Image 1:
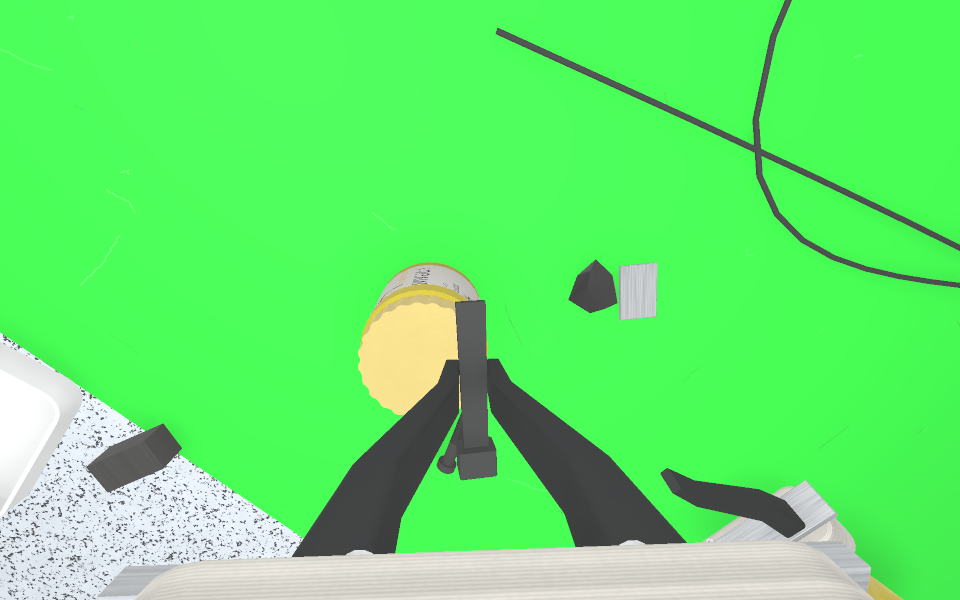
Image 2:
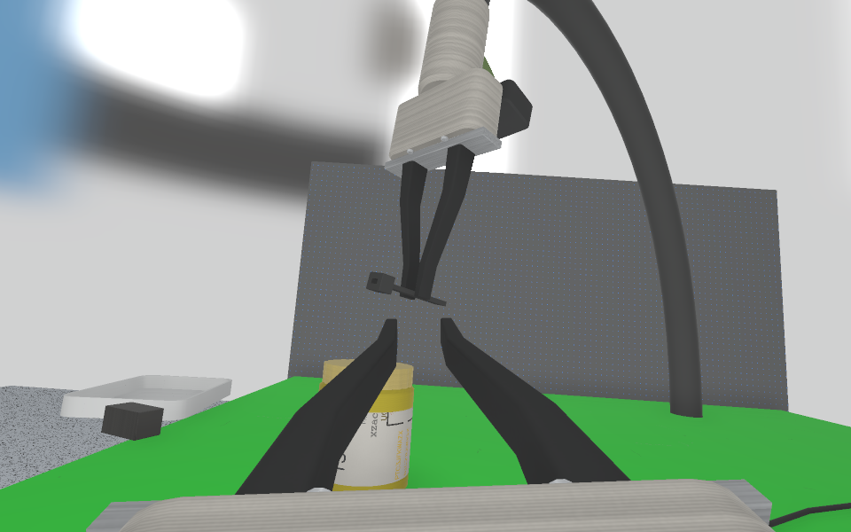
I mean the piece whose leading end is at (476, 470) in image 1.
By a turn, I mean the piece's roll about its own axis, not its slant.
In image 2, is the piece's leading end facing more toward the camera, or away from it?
toward

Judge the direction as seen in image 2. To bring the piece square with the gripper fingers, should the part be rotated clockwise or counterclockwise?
counterclockwise
